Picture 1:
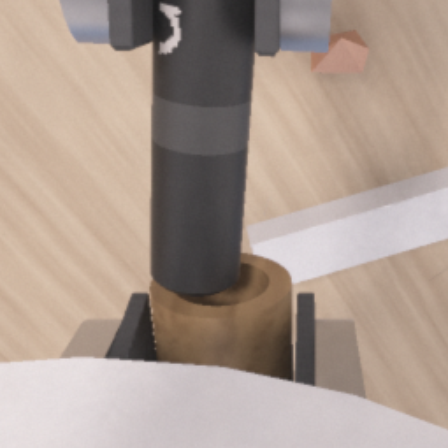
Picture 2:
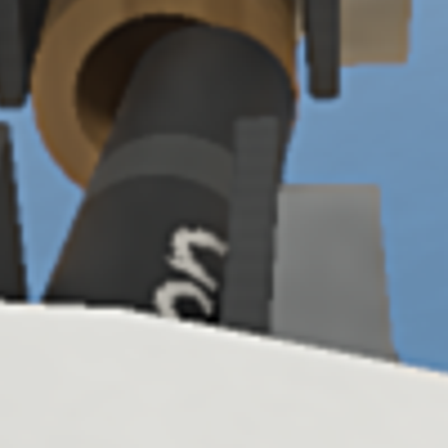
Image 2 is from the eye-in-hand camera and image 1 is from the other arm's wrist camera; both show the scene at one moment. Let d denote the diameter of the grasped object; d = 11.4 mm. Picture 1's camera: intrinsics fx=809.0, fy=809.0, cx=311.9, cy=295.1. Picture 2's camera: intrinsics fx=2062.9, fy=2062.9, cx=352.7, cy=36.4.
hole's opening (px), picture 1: (221, 282)
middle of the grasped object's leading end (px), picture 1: (194, 278)
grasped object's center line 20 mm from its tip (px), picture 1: (200, 127)
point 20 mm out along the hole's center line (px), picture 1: (212, 131)
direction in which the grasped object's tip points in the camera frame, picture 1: [-0.10, 0.87, 0.48]
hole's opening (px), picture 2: (165, 97)
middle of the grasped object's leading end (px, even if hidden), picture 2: (214, 97)
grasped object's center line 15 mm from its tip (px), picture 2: (184, 194)
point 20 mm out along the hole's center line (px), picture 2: (152, 230)
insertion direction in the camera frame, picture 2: [-0.05, -0.37, 0.93]
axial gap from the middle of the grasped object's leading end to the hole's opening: 0.6 mm
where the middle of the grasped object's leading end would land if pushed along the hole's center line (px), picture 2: (214, 93)
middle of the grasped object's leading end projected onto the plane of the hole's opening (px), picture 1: (195, 283)
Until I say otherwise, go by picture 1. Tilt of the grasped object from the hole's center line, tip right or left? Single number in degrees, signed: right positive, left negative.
-6
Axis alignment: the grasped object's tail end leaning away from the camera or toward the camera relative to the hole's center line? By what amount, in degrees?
toward, 1°
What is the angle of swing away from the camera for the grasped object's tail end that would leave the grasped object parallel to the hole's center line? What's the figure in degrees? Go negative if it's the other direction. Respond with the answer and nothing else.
1
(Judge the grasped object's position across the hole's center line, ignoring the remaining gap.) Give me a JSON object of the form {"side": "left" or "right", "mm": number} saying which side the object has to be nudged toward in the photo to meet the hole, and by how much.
{"side": "right", "mm": 3.3}
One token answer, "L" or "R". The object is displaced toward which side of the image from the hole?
L
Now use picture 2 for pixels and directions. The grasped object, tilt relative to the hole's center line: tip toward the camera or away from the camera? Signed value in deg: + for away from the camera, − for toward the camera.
-1
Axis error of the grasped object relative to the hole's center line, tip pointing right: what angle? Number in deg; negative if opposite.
6
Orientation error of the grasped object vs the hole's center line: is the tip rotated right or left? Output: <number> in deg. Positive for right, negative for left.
6
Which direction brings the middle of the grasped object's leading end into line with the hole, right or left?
left
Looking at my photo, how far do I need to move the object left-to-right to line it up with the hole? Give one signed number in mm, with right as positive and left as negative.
-3.3 mm
